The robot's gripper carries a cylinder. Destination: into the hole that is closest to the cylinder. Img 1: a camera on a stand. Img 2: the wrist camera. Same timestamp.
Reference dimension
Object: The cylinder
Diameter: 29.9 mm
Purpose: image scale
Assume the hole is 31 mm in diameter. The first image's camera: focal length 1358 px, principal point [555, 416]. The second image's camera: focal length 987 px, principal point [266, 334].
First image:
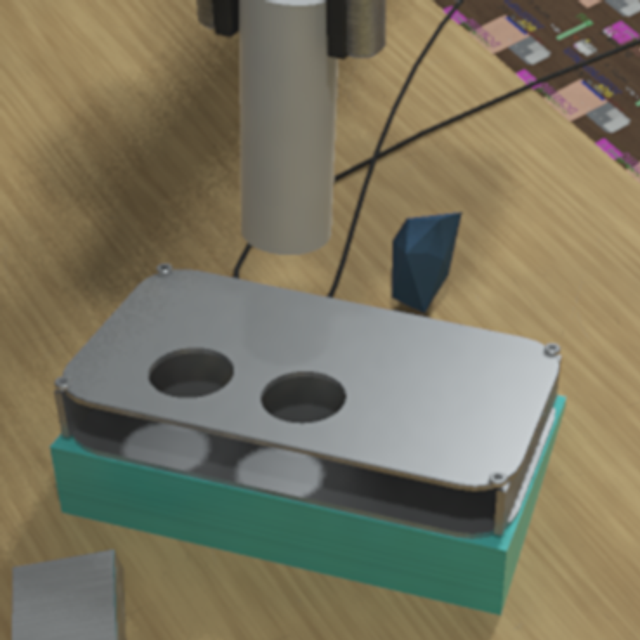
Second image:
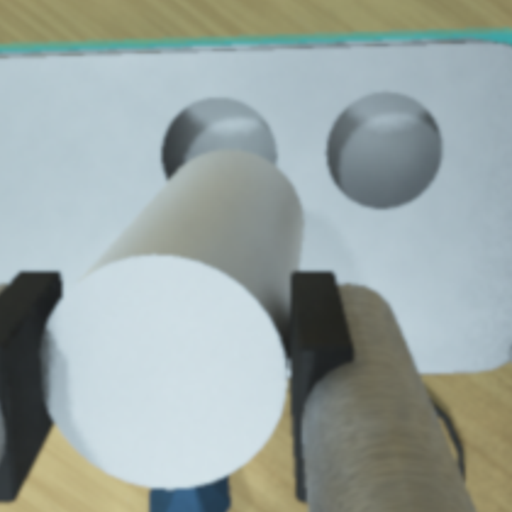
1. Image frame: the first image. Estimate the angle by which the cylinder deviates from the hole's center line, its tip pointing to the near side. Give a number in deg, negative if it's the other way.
-1
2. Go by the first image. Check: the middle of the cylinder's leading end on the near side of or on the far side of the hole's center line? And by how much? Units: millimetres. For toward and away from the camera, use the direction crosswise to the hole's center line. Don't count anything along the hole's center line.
Far side, 5.7 mm
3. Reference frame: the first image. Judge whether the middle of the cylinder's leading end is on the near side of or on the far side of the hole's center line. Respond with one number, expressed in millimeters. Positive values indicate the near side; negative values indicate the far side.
-5.7
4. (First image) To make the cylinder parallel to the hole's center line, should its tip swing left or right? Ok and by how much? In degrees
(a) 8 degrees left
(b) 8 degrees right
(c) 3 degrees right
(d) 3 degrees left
c
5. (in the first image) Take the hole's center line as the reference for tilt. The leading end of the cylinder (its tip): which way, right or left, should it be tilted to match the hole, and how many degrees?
Right, 3°
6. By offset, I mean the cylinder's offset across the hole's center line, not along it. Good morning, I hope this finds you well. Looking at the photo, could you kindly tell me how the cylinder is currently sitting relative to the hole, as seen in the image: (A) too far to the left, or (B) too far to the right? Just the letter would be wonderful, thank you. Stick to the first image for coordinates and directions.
A
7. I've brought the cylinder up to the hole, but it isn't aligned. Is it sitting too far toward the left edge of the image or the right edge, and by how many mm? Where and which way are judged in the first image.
The left edge, 3.2 mm
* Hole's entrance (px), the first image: [303, 396]
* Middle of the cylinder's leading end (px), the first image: [286, 230]
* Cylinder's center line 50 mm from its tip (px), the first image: [288, 94]
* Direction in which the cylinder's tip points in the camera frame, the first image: [-0.14, 0.76, 0.63]
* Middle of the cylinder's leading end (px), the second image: [230, 223]
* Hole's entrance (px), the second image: [219, 156]
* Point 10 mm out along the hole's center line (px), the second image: [217, 162]
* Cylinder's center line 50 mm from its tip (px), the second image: [199, 292]
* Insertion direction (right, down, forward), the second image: [0.00, -0.32, 0.95]
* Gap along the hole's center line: 66.9 mm
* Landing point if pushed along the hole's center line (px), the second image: [239, 171]
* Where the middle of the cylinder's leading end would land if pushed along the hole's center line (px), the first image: [294, 387]
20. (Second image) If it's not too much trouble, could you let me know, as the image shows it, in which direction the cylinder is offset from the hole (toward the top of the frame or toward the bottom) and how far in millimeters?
Toward the bottom of the frame, 3.8 mm
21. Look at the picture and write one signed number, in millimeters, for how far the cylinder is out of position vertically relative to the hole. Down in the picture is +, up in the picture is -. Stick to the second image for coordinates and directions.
+3.8 mm
